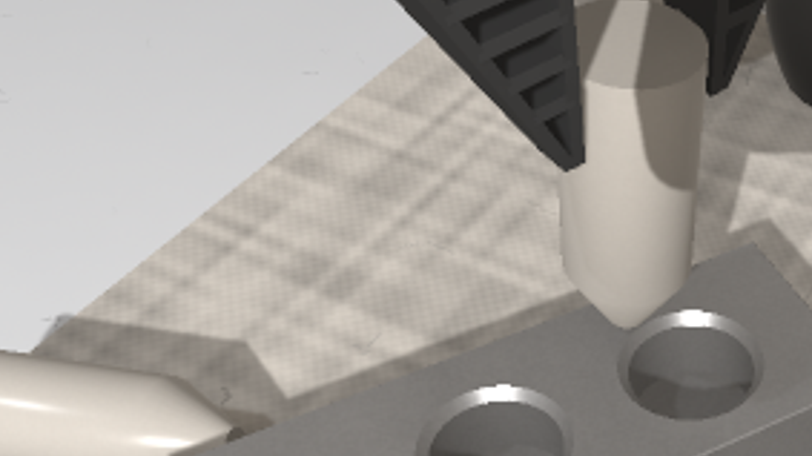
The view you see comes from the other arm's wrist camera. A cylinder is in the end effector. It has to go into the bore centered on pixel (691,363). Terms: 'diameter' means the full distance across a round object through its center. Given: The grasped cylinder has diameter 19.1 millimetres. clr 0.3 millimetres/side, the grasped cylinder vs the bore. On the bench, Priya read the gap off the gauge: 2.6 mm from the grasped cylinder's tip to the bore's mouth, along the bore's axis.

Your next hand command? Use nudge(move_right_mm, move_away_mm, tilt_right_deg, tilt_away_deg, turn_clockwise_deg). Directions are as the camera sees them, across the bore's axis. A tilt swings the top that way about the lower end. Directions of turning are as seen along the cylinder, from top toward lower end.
nudge(9.3, -9.1, -5, 1, 0)
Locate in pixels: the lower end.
(626, 314)
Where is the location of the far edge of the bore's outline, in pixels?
(686, 318)
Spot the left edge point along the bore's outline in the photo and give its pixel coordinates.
(627, 368)
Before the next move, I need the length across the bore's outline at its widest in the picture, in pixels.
127
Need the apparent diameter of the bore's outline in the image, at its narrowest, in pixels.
94
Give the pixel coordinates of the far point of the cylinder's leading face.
(625, 300)
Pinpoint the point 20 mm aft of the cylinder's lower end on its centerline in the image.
(628, 214)
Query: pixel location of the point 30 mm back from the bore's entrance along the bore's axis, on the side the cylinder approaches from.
(683, 209)
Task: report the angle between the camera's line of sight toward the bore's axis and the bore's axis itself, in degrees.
42.5
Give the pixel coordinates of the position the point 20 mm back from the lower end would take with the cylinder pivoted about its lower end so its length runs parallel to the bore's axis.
(615, 213)
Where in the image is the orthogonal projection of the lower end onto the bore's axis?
(690, 352)
